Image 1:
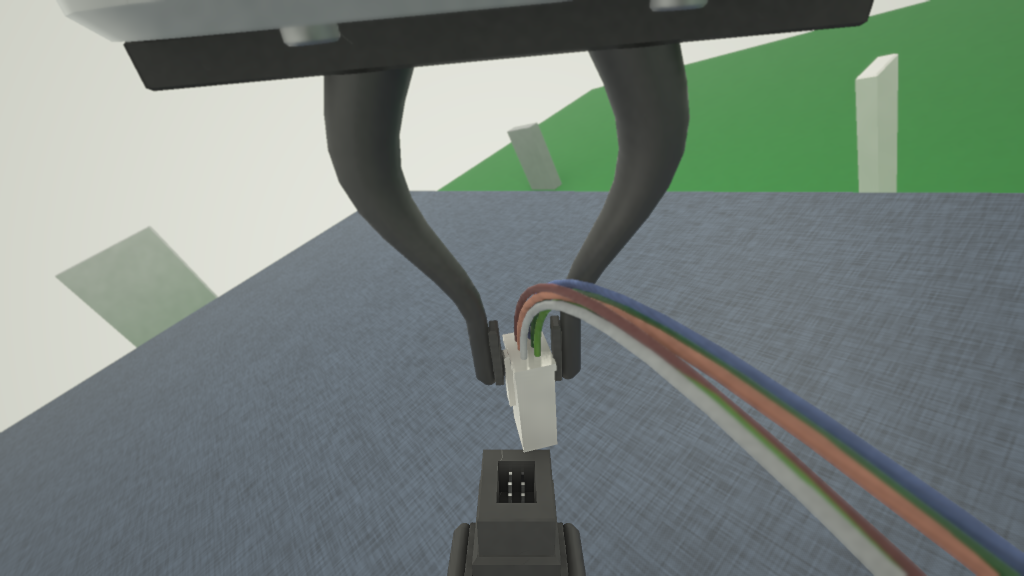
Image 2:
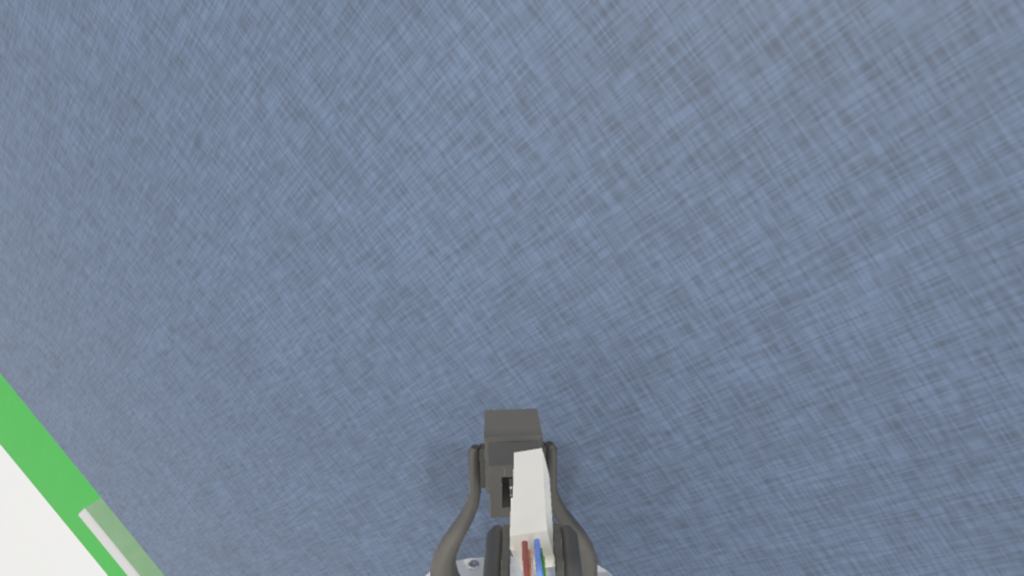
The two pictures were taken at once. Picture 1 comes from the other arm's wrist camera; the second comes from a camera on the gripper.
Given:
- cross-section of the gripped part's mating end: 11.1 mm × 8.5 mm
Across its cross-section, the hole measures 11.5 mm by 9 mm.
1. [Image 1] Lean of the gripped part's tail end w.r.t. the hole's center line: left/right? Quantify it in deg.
4° left
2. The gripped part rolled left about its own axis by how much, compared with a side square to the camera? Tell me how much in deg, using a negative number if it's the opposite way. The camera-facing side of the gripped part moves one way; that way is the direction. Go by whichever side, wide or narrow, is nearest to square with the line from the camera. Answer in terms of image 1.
-11
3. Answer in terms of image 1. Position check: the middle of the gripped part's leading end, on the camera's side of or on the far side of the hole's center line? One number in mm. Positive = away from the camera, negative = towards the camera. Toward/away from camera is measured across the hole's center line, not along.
12.7
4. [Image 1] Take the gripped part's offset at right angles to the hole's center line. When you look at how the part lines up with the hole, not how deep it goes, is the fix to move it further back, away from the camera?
No
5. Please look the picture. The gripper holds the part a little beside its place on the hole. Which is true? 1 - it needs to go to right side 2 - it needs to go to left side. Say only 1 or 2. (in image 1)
2
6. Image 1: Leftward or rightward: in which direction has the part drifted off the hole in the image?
Rightward
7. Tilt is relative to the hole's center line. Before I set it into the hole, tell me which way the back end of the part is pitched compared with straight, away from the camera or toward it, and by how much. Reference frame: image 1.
Toward the camera by 7°
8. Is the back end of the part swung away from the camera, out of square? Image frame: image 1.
No
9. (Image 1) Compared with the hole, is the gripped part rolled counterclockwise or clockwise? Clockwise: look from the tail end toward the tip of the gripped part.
counterclockwise
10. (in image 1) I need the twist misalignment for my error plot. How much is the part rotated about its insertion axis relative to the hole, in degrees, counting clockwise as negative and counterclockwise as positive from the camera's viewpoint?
12°
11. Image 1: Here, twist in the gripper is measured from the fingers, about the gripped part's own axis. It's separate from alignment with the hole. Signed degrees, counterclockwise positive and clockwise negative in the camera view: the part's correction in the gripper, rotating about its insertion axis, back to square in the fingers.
-11°
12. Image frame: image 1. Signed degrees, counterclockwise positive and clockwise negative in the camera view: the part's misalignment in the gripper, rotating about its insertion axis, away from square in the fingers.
11°
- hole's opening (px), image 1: (516, 481)
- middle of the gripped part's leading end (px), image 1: (535, 431)
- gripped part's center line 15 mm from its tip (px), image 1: (531, 390)
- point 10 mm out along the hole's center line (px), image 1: (516, 450)
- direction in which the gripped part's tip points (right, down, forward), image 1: [0.08, 0.82, 0.56]
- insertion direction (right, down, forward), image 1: [0.00, 0.89, 0.46]
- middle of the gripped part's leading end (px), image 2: (531, 463)
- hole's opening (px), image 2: (516, 492)
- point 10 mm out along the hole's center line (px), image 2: (518, 516)
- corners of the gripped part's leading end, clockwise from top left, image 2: (514, 452), (542, 447), (549, 475), (522, 479)
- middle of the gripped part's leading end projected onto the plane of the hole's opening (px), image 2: (530, 457)
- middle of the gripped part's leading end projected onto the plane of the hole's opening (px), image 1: (534, 439)
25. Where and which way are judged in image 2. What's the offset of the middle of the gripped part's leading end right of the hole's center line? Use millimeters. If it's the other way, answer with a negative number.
5.9
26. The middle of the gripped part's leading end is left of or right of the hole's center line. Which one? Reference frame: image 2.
right
